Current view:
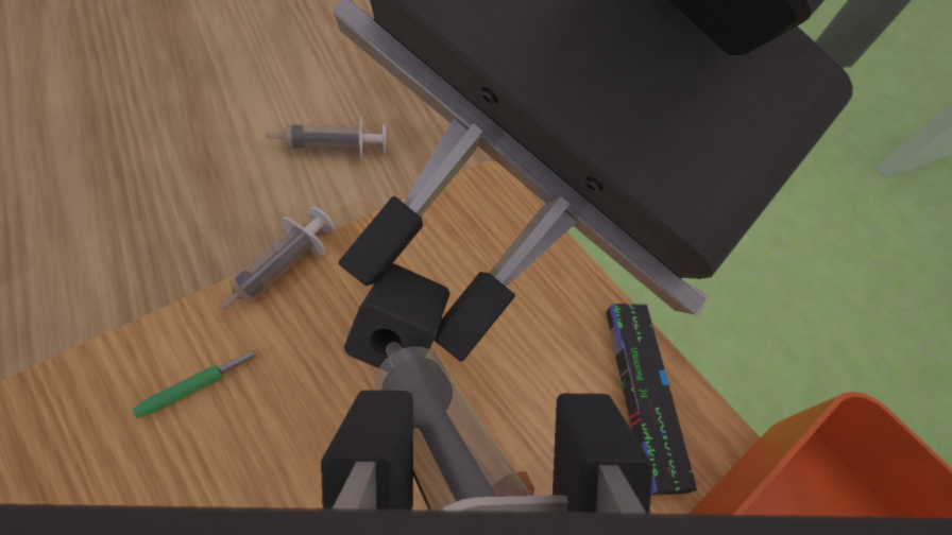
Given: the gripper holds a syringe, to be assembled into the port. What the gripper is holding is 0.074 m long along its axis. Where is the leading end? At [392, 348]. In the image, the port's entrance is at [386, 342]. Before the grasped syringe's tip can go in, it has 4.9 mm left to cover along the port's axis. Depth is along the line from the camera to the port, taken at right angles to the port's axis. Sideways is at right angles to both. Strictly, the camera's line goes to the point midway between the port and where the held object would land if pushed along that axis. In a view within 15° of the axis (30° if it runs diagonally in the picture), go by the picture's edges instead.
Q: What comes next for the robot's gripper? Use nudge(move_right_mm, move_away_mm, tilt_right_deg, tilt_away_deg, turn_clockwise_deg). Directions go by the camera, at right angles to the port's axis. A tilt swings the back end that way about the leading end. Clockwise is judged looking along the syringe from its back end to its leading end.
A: nudge(-2.1, 3.2, -28, 17, 0)
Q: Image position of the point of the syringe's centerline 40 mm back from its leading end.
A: [455, 460]
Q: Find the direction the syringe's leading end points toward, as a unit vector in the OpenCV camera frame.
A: [-0.41, -0.38, 0.83]
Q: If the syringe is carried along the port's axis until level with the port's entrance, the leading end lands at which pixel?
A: [398, 336]
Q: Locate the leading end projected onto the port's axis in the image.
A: [380, 354]
